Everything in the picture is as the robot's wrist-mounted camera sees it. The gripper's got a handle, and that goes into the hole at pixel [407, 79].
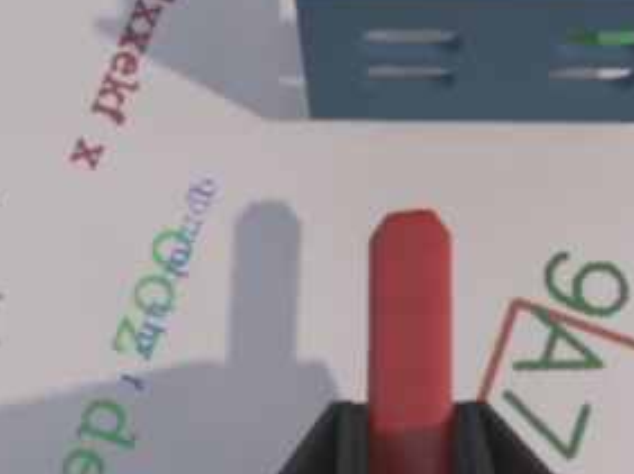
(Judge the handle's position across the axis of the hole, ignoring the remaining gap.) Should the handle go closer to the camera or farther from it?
Farther

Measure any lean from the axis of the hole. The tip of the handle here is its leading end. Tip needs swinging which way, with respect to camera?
Toward the camera.

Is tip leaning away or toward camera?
away

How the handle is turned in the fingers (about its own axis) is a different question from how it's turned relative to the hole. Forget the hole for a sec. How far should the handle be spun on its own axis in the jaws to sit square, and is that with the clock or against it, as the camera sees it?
20.6 degrees with the clock

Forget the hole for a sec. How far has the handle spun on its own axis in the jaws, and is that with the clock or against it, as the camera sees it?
20.6 degrees against the clock

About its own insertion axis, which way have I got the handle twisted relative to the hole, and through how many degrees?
Counterclockwise, through 20.6 degrees.

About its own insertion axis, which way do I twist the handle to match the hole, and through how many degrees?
Clockwise, through 20.6 degrees.

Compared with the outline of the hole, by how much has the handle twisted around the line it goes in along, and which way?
Anticlockwise, 20.6°.
